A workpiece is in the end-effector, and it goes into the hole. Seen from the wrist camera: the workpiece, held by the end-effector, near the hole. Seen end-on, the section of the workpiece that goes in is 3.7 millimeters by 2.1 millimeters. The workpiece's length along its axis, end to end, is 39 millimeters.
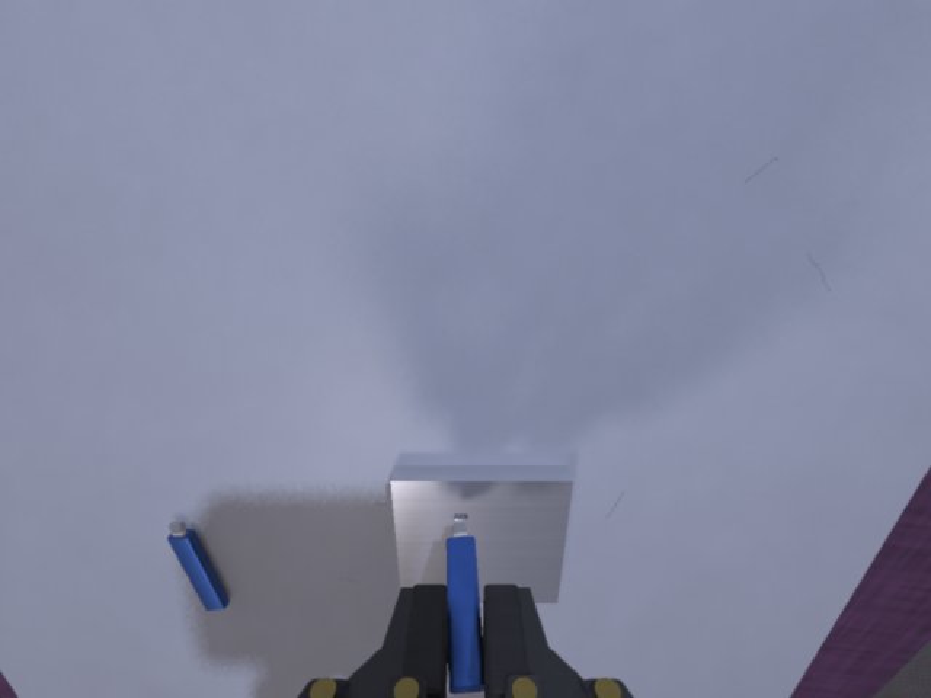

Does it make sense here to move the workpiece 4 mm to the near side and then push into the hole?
Not yet. That move goes the wrong way. Tilt the workpiece's back end 3 deg left and 11 deg to the near side, pivoting on its tip. Roll it 6 deg clockwise, as seen from its back end. Move the workpiece 4 mm to the far side. Then push it straight in.
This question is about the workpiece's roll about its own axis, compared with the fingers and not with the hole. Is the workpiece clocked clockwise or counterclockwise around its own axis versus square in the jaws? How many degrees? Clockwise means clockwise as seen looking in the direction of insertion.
Unclear from this view: probably between 6 deg clockwise and 31 deg counterclockwise. I'd look again from closer, or from another side.
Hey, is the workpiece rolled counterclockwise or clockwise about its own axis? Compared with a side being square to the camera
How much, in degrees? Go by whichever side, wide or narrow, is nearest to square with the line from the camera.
Unclear from this view: somewhere between 1 deg clockwise and 35 deg counterclockwise. I'd look again from closer, or from another side.
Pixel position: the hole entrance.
(460, 517)
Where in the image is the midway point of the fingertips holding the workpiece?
(465, 614)
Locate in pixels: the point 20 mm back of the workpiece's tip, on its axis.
(463, 598)
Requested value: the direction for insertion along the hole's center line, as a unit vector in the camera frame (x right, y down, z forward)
[0.00, -0.43, 0.90]
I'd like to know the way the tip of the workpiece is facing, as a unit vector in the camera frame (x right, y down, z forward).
[-0.05, -0.59, 0.81]
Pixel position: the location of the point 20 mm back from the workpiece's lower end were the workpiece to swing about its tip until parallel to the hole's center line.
(459, 590)
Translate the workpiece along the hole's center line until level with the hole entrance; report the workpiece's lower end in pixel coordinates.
(460, 508)
